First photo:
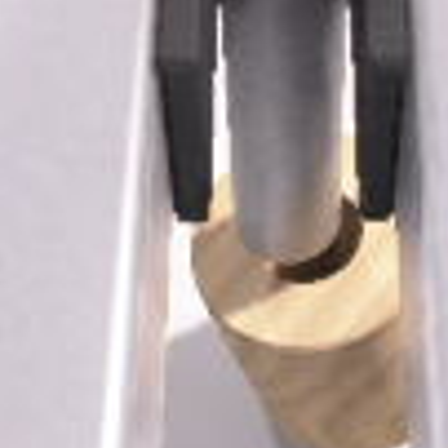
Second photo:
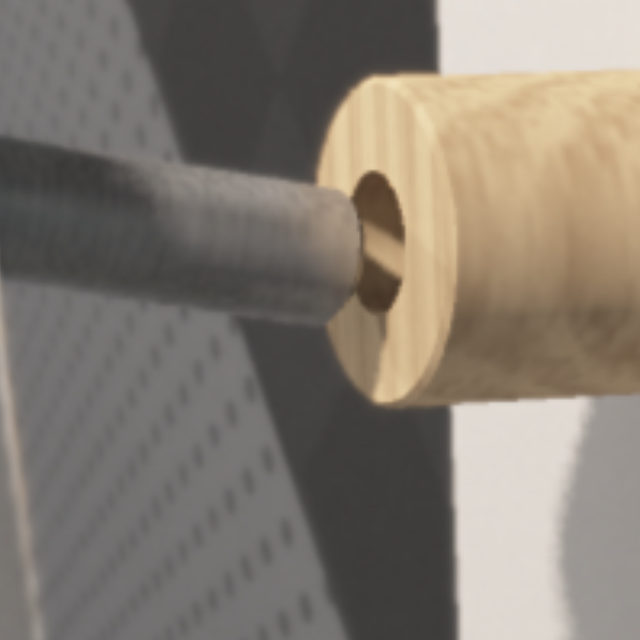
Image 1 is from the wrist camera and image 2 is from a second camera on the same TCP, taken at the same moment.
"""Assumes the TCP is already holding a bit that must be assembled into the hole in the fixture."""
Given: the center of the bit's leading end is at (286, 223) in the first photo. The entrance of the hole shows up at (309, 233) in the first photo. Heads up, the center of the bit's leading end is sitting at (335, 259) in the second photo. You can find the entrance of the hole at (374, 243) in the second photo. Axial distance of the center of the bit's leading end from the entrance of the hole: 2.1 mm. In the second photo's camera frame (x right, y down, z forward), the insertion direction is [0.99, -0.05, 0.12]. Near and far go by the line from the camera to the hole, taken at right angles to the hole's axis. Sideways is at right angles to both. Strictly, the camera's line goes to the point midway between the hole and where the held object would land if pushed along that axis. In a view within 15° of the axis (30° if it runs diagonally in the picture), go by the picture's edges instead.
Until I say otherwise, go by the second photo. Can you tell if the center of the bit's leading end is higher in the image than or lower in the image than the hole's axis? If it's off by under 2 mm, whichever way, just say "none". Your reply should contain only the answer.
none
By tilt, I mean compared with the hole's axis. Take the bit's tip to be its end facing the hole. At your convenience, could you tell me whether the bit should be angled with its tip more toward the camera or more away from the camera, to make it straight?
Toward
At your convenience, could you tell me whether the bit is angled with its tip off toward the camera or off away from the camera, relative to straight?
Away
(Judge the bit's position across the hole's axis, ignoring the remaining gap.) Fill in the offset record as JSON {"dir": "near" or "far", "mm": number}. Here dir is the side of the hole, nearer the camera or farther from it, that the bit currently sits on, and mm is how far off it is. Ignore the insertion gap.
{"dir": "far", "mm": 1.2}
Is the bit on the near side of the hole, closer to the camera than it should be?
No
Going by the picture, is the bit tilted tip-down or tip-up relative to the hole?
tip-down
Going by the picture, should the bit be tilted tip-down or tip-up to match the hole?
tip-up
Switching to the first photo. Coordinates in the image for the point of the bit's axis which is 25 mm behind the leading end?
(284, 30)
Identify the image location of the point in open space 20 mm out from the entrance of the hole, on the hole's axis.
(256, 105)
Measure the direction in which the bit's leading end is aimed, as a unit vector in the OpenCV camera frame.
[-0.05, 0.65, 0.76]
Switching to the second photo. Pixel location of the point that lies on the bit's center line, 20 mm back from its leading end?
(38, 214)
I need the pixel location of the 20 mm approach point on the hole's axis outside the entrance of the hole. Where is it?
(62, 256)
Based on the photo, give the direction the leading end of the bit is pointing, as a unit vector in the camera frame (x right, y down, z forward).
[0.96, 0.13, 0.23]
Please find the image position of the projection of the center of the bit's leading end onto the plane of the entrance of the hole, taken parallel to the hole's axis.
(367, 257)
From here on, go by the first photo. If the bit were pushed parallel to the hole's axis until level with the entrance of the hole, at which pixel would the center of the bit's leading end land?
(291, 234)
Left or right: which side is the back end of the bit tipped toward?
Right
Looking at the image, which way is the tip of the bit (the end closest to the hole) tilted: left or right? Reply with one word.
left
